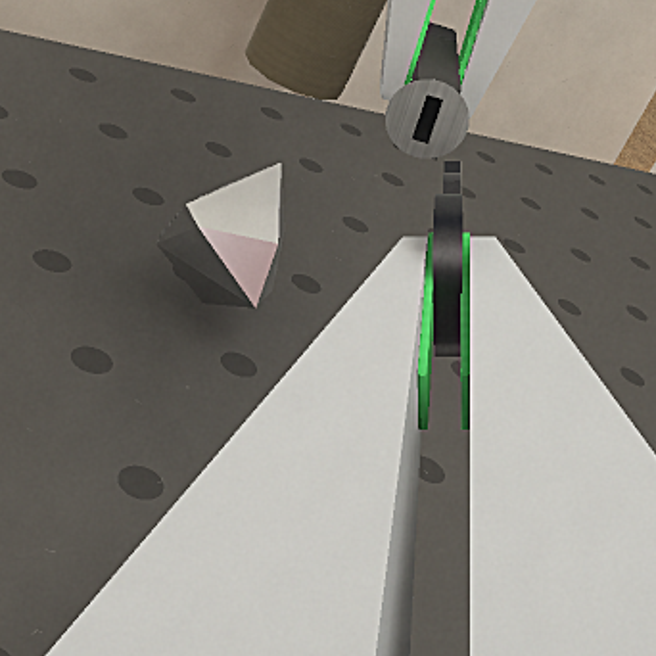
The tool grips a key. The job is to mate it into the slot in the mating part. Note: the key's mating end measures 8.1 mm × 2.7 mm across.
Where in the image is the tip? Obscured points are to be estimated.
[452, 166]

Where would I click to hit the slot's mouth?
[427, 119]

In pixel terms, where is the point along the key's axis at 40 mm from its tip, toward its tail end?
[448, 278]

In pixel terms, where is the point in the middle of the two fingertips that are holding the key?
[449, 256]

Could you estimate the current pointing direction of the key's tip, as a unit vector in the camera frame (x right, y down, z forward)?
[-0.01, -0.33, 0.94]

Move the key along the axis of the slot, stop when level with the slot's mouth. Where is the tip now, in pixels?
[452, 161]

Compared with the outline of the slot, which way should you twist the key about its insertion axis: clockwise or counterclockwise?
Twist it clockwise.

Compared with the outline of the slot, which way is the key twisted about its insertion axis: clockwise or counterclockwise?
It's twisted counterclockwise.

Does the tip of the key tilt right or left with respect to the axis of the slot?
right

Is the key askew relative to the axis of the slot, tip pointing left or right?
right

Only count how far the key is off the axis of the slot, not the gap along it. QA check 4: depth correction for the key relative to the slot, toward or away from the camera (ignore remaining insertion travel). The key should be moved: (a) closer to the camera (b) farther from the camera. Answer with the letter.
a

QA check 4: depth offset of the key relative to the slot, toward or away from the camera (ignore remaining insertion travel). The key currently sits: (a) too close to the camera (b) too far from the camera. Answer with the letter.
b

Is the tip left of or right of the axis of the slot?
right

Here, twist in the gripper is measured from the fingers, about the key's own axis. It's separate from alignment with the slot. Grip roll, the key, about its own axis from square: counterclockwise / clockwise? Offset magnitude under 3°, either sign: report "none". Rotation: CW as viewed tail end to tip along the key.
none

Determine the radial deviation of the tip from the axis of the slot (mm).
8.8 mm
